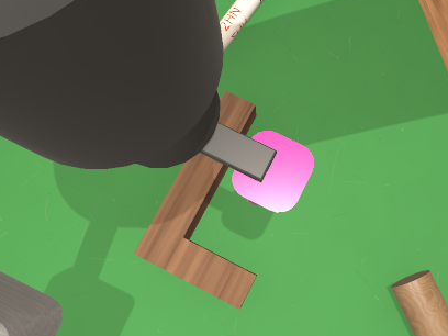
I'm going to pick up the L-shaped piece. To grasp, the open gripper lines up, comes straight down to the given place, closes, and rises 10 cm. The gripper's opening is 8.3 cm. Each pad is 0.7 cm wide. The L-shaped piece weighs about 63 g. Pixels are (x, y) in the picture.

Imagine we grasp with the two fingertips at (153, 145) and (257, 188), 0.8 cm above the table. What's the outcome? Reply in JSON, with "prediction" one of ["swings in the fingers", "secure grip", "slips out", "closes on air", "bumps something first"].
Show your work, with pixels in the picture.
Way in: clear.
The fingers overlap it by 1.6 cm from their tips.
Width at the pads: 2.3 cm
Once gripped, the pads press on it head-on.
Weight: about 63 g
Center of mass: (203, 207), 2.9 cm horizontally from the middle of where it's gripped
The pads can hold that.
Answer: {"prediction": "secure grip"}
